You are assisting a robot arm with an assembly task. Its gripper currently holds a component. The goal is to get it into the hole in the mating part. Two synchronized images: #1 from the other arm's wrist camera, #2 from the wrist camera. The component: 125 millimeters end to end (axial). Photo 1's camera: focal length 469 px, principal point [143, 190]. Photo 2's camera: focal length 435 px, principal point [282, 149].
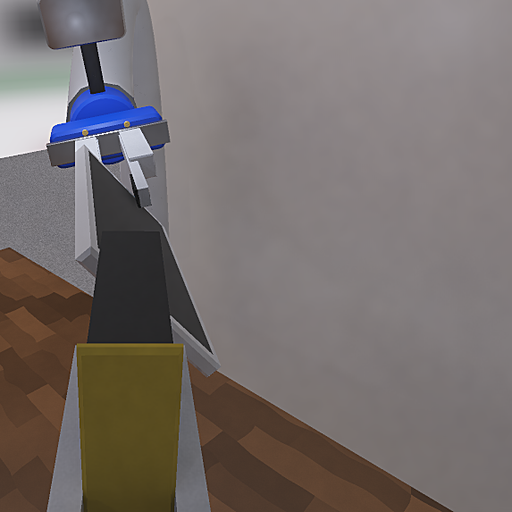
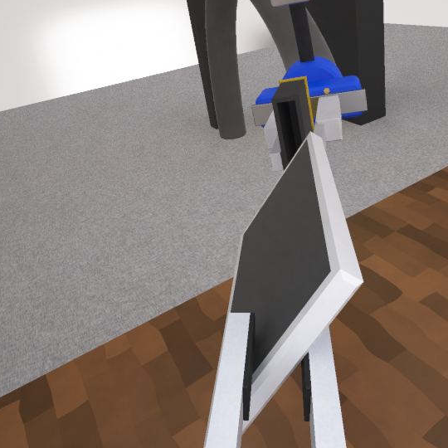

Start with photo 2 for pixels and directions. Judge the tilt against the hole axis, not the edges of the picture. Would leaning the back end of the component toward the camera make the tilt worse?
Yes
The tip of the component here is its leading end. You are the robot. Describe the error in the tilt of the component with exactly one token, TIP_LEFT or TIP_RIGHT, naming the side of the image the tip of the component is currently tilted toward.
TIP_LEFT
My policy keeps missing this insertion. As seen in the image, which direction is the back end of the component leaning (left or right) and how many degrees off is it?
Right, 6 degrees
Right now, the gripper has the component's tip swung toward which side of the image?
Left
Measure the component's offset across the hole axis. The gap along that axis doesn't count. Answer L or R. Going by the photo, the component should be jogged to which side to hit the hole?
R
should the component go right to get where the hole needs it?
yes
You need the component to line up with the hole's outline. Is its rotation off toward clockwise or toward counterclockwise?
It's off toward clockwise.
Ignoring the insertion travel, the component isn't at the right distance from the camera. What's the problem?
It's too far from the camera.
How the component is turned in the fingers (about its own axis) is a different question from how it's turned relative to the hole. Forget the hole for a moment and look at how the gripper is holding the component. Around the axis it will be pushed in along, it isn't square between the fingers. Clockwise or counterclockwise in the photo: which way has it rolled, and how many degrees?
clockwise, 31 degrees
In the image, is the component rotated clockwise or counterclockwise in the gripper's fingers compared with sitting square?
clockwise
